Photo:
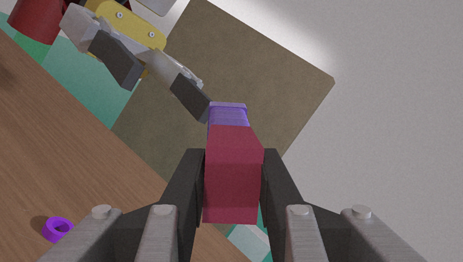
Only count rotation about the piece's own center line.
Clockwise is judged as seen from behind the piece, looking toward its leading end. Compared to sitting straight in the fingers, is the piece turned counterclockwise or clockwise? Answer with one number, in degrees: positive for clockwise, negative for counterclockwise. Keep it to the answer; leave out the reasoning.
4.0
